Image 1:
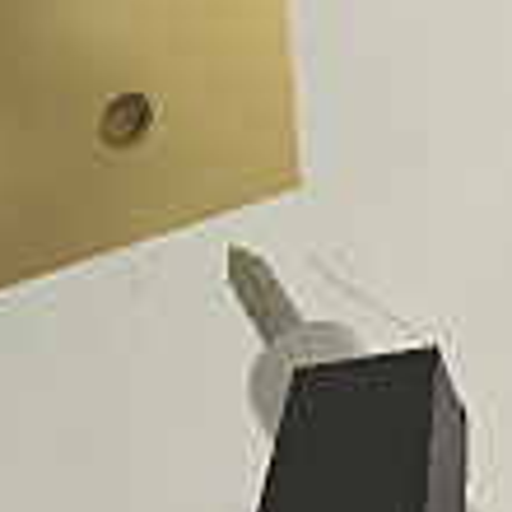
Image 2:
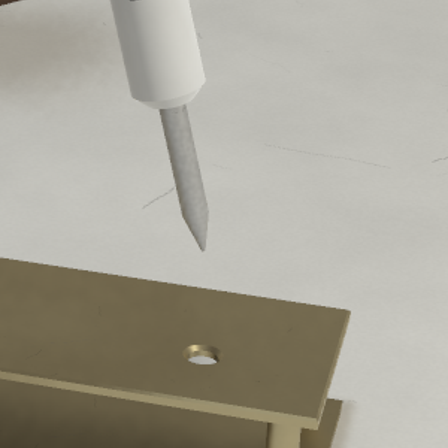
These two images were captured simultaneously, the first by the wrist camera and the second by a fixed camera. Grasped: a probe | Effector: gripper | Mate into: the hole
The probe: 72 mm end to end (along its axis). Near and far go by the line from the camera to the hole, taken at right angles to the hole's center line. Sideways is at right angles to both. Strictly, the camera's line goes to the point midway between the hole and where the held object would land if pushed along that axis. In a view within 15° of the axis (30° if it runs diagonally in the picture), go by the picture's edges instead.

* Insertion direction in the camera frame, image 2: [-0.04, 0.93, 0.36]
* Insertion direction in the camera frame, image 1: [-0.52, -0.27, 0.81]
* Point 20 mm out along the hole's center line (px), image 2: [211, 235]
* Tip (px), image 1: [232, 247]
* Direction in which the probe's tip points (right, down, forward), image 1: [-0.27, -0.32, 0.91]
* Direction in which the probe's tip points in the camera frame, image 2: [0.21, 0.94, 0.28]
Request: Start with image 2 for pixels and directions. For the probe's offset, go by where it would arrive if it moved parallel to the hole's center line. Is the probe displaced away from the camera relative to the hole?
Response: No
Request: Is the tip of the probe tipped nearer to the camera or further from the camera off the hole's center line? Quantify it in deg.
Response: Nearer, 3°
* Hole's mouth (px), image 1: [125, 120]
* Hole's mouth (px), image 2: [202, 354]
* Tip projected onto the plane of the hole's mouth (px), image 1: [131, 173]
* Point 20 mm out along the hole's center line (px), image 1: [225, 189]
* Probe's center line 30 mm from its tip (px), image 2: [162, 58]
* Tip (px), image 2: [203, 250]
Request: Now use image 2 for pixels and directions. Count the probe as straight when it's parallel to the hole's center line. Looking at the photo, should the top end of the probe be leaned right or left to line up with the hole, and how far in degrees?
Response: Right, 15°
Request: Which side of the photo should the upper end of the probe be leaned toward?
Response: The right.
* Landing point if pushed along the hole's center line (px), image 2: [195, 372]
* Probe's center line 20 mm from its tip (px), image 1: [293, 348]
